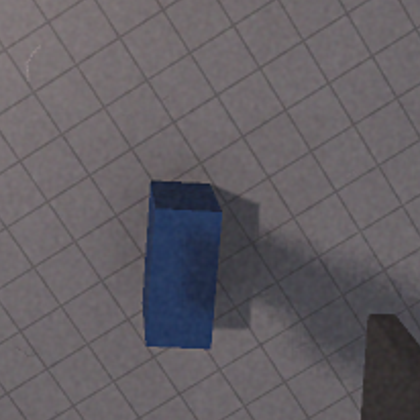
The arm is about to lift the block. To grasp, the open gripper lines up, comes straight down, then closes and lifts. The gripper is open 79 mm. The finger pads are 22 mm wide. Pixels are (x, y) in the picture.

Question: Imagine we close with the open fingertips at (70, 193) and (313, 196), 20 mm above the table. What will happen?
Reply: It's held firmly, and lifts cleanly.
